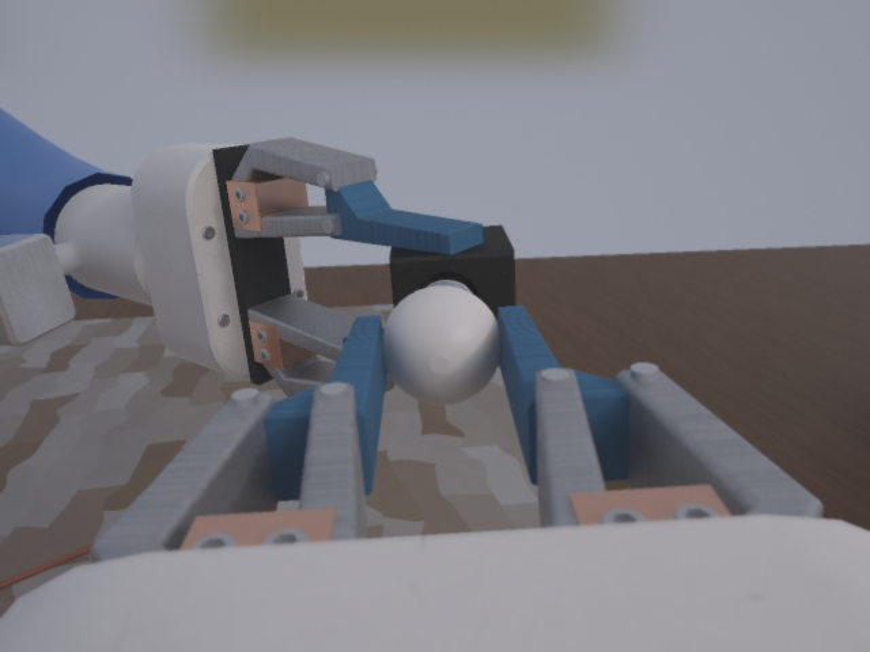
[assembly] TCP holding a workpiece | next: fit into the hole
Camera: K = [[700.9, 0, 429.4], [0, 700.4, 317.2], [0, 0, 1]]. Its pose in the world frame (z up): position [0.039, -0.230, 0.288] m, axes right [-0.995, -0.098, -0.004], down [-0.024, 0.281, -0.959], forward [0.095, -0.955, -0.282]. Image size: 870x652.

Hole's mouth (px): [447, 301]
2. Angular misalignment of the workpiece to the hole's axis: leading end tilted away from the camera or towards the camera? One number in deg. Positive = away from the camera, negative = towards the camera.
4
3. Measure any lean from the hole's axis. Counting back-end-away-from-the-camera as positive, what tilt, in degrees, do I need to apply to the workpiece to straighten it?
4 degrees
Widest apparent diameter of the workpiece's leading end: 55 px
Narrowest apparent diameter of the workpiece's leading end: 52 px
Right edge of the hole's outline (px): [479, 298]
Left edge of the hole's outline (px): [416, 304]
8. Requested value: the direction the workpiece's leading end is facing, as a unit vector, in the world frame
[0.04, -1.00, -0.02]
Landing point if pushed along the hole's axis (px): [446, 300]
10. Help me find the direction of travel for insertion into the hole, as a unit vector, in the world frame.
[0.11, -0.99, 0.05]
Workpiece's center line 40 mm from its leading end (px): [440, 352]
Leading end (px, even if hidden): [446, 307]
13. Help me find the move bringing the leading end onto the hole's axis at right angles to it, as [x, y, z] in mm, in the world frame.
[-0.5, -0.1, -0.3]
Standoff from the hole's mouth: 6 mm
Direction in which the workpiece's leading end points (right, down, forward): [0.06, -0.27, 0.96]
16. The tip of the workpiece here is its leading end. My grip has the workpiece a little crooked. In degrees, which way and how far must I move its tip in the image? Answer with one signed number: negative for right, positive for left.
3°
